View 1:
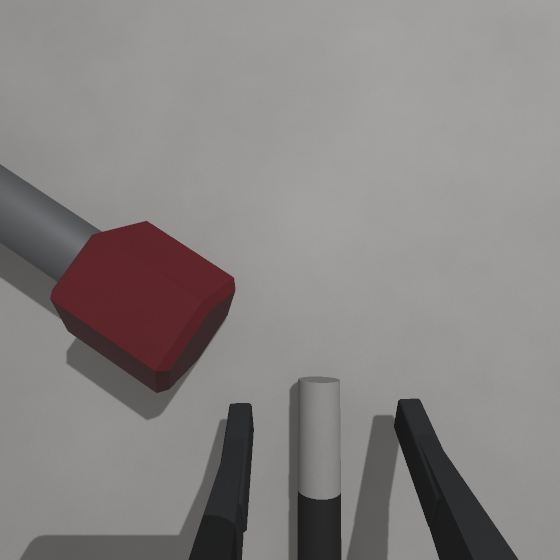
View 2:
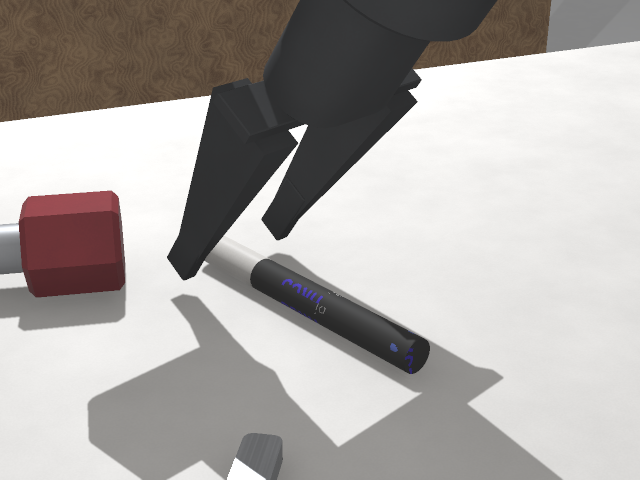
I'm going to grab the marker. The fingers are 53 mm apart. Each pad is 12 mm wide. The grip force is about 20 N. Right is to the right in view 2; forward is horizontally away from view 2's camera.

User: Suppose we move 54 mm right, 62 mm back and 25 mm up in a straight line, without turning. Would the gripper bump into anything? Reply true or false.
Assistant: false
